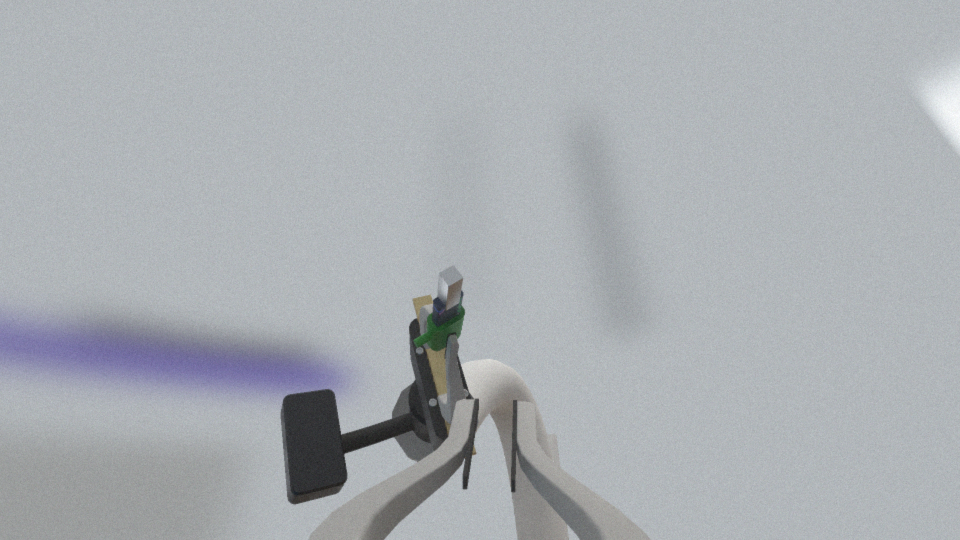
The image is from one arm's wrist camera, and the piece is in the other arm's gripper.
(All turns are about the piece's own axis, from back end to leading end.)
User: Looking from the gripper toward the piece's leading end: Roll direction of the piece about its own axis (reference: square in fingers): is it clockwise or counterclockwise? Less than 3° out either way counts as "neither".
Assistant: clockwise
